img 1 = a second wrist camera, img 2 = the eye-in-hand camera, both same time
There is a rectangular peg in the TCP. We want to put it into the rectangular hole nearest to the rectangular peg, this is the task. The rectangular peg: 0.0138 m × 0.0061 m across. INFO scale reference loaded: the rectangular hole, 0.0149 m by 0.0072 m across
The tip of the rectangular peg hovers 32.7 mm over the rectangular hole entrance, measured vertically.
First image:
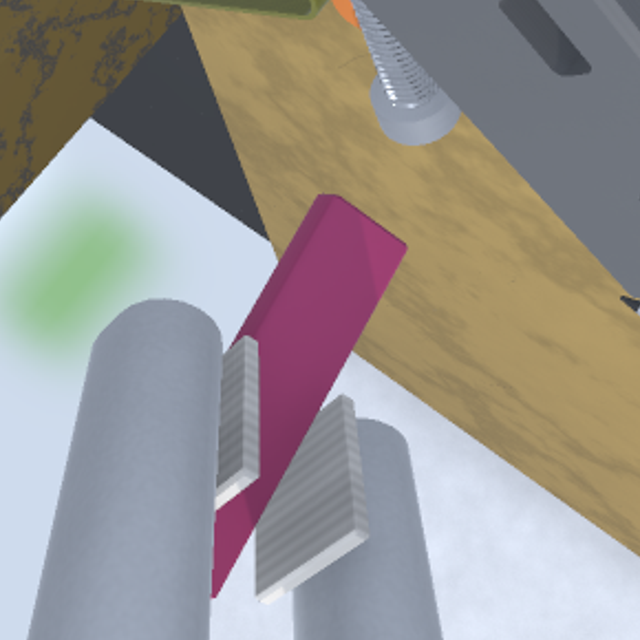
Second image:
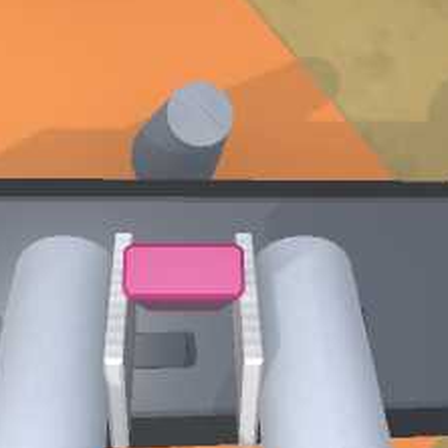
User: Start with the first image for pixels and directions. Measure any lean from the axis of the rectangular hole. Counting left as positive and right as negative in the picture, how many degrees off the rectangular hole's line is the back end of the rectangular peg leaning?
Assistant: -7°

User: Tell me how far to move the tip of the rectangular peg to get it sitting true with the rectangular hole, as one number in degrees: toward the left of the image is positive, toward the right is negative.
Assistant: -7°

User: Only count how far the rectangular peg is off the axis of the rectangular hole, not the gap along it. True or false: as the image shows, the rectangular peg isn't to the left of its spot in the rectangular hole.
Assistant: False

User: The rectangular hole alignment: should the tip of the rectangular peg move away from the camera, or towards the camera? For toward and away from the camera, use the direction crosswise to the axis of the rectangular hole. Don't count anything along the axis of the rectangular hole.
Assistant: Towards

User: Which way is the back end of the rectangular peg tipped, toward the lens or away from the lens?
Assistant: Away from the lens
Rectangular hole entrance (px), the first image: (544, 36)
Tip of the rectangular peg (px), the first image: (364, 219)
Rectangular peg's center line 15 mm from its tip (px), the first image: (310, 315)
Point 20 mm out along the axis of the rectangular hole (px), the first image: (461, 148)
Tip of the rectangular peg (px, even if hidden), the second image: (183, 293)
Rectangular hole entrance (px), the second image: (161, 350)
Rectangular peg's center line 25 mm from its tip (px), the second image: (183, 284)
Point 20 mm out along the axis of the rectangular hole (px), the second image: (173, 351)
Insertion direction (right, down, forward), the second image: [-0.14, 0.29, 0.94]
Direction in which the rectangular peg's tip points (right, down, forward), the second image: [0.00, 0.29, 0.96]
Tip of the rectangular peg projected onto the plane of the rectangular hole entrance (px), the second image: (161, 301)
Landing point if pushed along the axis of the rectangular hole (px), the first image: (496, 44)

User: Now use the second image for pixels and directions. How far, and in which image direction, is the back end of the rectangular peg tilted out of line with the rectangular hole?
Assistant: 8° to the left

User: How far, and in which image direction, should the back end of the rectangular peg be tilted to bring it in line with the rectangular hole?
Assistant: 8° to the right

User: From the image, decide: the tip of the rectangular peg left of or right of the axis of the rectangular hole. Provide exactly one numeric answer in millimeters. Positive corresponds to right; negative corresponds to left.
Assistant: 0.0
